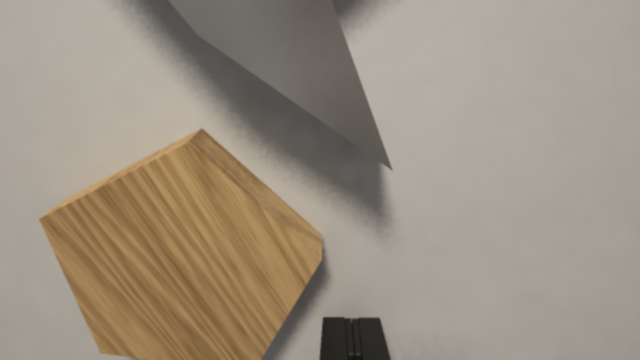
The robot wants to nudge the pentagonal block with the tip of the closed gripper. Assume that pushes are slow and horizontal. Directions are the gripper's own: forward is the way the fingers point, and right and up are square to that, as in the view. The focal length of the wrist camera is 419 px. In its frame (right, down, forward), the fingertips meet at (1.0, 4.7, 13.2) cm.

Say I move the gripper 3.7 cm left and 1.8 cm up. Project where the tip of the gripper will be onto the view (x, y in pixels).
(229, 280)

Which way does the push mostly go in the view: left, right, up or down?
left

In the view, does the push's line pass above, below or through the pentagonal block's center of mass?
Through it

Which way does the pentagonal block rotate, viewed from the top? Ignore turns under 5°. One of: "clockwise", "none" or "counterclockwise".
none

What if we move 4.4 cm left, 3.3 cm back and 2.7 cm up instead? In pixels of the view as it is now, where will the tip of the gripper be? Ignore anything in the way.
(164, 339)
